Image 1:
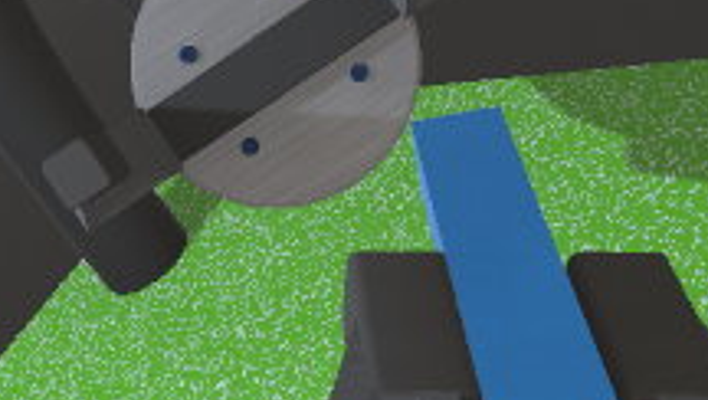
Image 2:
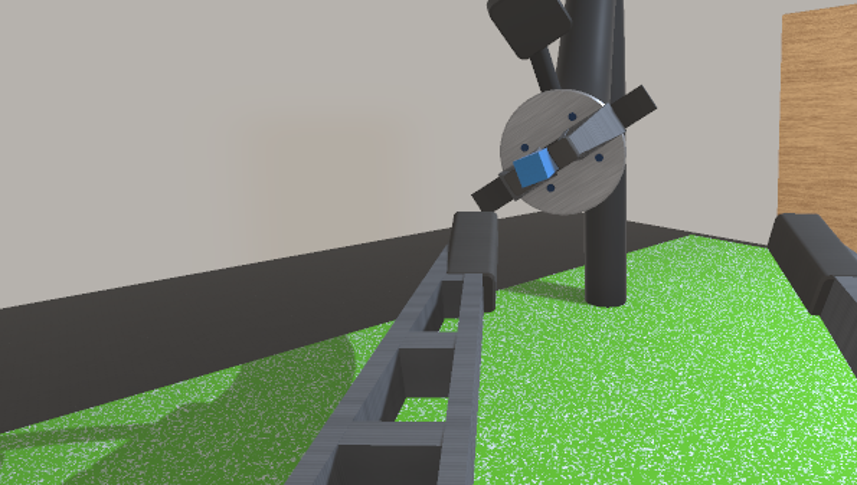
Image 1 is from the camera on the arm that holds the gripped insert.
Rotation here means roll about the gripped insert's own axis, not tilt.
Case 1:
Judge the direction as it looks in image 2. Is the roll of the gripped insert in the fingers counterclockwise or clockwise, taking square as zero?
clockwise
